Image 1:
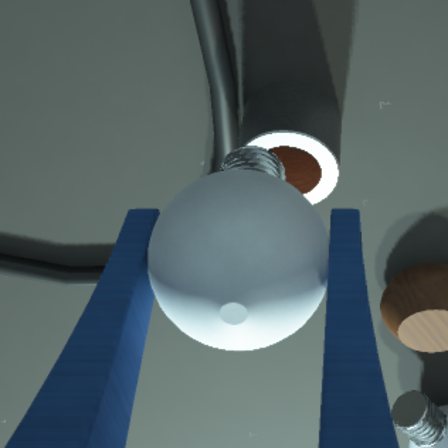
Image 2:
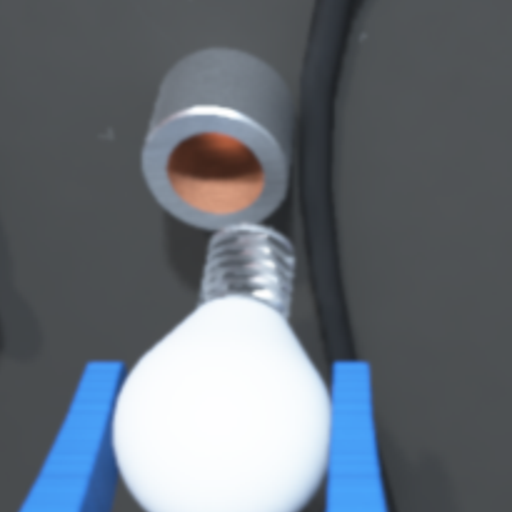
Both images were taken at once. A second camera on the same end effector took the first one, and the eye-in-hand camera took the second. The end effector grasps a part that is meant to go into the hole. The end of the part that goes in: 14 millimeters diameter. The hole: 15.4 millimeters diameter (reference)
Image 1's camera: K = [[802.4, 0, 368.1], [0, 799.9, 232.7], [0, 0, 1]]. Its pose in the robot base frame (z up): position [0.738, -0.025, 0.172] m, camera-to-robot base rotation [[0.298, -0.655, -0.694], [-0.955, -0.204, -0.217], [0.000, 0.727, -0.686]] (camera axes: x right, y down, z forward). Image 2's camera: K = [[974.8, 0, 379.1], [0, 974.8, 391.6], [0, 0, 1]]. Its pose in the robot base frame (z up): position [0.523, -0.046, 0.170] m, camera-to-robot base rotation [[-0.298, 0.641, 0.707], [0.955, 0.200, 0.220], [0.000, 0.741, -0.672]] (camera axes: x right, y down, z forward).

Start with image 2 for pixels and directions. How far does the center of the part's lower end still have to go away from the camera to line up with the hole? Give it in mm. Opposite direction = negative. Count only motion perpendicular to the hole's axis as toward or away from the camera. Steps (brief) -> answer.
Image 2: leading end at [252, 248], hole at [215, 174]
Image 1: leading end at [252, 174], hole at [287, 172]
Let g be the gap along the axis, d the offset away from image 2's camera, and s the offset to the right in image 2
s ≈ 7.6 mm
In image 2 it looks 10.0 mm out along the axis: 0.59 g + 0.81 d - 0.03 s = 10.0
In image 1 it looks 1.2 mm out along the axis: 0.68 g - 0.73 d - 0.07 s = 1.2
Solving: g = 9.0 mm, d = 6.0 mm
Answer: -6.0
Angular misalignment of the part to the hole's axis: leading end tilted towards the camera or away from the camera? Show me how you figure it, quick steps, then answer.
If it were straight, the part would be seen about 40° from end-on
It's seen about 55° from end-on
Its back end leans 55 - 40 = 15° away from the camera, so its leading end points towards the camera
Answer: Towards
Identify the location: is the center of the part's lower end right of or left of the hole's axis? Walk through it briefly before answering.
Leading end at [252, 248], hole at [215, 174]
Gap along the axis ≈ 9.0 mm
Pushed straight in, it lands at [257, 213]
Its miss has a component of 47.9 px right
Scale that way ≈ 6.26 px/mm
Offset = 47.9 / 6.26 = 7.7 mm
Answer: Right
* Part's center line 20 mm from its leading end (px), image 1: [245, 223]
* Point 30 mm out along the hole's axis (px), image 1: [276, 274]
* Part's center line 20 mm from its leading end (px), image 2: [236, 358]
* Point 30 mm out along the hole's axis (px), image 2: [190, 302]
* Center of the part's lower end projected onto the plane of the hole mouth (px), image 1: [256, 145]
